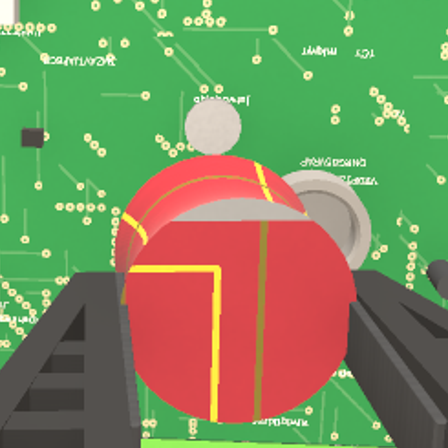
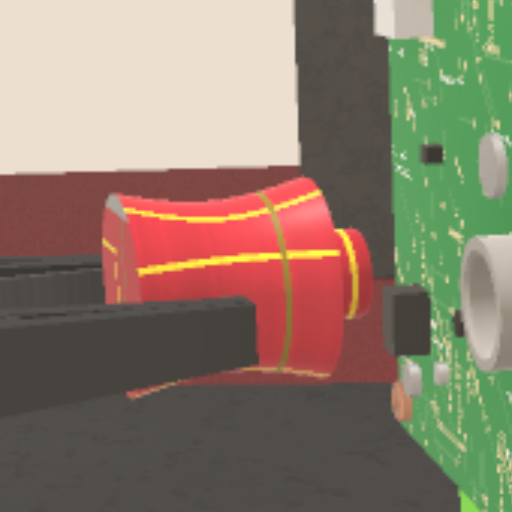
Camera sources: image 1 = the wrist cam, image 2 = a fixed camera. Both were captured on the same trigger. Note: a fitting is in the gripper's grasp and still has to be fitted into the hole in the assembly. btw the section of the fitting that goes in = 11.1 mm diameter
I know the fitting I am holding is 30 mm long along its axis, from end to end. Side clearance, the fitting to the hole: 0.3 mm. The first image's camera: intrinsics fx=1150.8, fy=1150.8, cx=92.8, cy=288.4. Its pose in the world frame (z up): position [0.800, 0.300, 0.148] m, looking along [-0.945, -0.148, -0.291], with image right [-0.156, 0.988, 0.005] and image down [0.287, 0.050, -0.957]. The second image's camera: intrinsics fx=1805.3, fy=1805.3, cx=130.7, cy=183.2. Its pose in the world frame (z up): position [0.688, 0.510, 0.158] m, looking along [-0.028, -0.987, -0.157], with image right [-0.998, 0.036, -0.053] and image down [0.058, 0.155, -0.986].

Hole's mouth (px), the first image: (313, 235)
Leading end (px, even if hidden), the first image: (208, 241)
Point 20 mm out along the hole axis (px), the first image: (330, 276)
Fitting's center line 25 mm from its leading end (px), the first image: (232, 299)
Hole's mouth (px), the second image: (479, 304)
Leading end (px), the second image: (358, 272)
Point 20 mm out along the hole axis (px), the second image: (310, 317)
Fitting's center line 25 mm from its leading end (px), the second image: (161, 292)
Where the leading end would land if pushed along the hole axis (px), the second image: (444, 266)
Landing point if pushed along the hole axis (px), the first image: (207, 221)
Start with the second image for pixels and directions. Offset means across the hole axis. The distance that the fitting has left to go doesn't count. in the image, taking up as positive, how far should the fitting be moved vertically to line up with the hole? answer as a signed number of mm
-4.9 mm
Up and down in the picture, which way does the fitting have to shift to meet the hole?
Down
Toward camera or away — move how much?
13.8 mm toward the camera.
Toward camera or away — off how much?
13.8 mm away from the camera.
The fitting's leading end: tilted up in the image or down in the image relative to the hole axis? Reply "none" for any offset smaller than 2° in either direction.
none
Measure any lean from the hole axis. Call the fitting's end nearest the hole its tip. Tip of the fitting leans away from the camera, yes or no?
Yes
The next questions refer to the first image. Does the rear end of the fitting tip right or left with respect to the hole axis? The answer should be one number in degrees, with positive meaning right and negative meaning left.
5
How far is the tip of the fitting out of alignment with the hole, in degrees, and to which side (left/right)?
5 degrees, left
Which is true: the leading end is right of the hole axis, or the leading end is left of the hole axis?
Left
